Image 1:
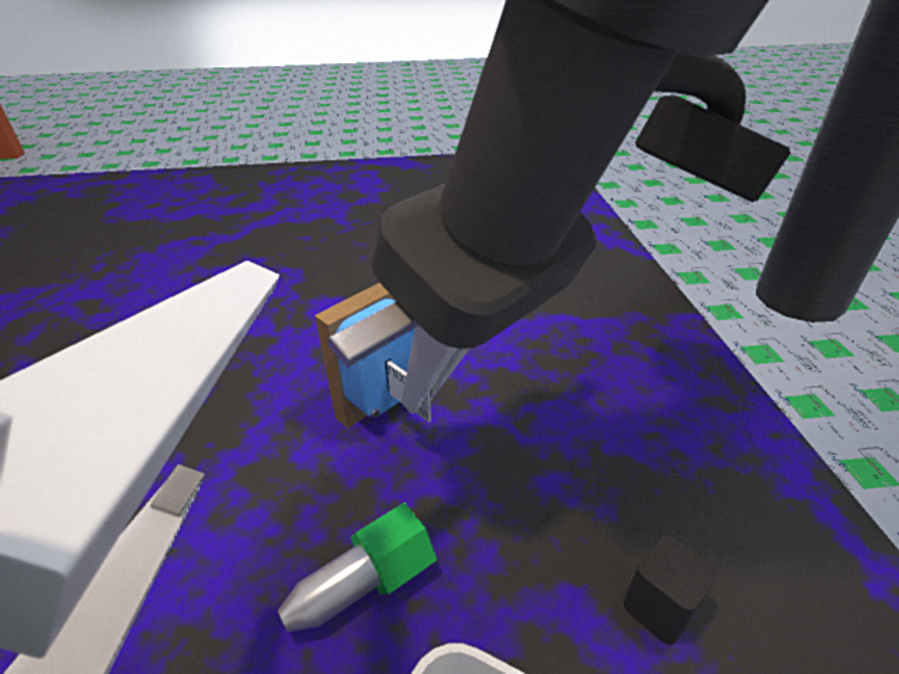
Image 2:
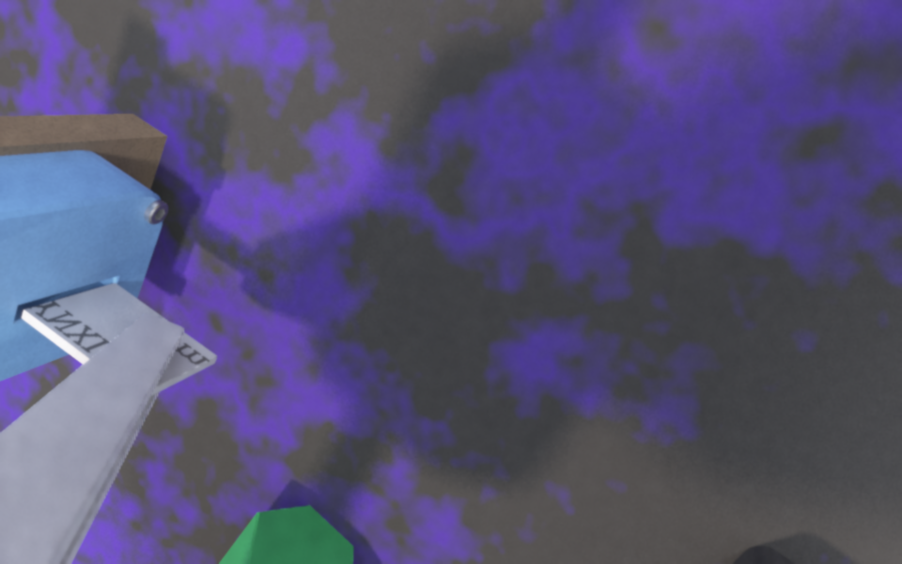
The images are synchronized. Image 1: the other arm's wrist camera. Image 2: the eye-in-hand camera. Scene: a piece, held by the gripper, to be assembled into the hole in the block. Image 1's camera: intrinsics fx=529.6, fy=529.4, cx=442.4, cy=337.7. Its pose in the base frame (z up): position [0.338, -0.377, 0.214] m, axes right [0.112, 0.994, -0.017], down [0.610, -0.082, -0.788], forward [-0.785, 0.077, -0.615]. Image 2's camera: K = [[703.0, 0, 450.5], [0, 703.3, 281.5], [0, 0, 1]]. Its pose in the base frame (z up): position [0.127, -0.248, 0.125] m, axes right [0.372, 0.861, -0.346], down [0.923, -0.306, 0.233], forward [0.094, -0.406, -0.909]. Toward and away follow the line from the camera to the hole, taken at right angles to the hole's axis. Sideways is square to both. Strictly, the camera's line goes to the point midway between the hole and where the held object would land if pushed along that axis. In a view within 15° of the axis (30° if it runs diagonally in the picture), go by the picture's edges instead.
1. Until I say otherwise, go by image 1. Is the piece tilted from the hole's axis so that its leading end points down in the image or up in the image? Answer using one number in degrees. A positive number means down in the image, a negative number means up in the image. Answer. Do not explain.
0
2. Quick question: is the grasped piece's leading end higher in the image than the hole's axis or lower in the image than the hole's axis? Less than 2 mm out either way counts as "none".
none
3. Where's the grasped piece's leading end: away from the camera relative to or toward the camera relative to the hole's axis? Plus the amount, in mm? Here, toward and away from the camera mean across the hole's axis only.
0 mm
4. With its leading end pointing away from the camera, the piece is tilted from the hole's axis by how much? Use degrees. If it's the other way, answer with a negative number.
0
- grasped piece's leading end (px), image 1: (389, 378)
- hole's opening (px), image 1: (389, 377)
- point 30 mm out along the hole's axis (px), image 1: (426, 404)
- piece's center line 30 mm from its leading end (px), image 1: (426, 404)
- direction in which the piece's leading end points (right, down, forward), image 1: [-0.71, -0.42, 0.57]
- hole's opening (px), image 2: (70, 298)
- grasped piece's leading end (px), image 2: (70, 298)
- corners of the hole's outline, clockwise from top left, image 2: (19, 306), (118, 277), (113, 291), (14, 322)
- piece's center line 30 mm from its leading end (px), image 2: (172, 373)
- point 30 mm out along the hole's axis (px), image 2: (172, 372)
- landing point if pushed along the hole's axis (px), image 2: (70, 298)
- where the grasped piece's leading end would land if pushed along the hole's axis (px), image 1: (389, 377)
